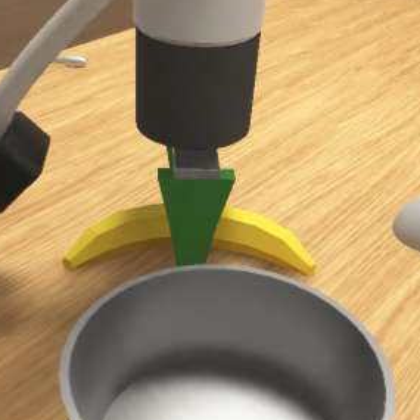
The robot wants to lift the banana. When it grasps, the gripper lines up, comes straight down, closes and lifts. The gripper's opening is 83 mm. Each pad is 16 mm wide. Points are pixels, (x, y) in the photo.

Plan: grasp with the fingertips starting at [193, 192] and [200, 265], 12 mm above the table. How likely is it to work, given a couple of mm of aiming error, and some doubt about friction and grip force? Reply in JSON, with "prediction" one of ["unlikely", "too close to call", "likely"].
{"prediction": "too close to call"}
